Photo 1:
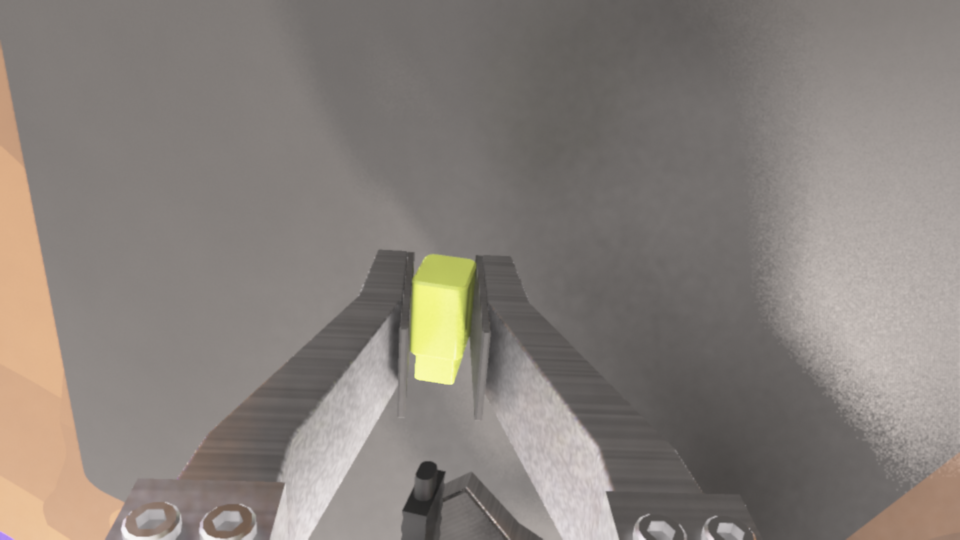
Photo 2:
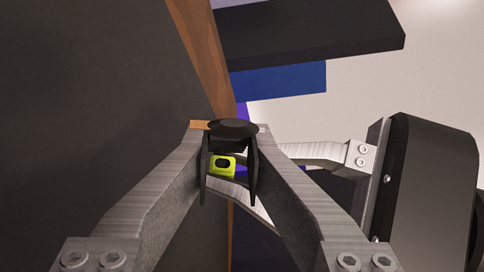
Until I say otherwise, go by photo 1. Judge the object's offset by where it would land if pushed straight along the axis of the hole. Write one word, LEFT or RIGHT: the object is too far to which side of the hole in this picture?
LEFT
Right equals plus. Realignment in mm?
2 mm
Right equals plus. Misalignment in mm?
-2 mm
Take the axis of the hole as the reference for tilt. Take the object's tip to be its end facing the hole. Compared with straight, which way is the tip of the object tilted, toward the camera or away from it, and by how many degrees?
Away from the camera, 3.5°
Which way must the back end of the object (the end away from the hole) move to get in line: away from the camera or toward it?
Away from the camera
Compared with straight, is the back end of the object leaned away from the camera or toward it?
Toward the camera
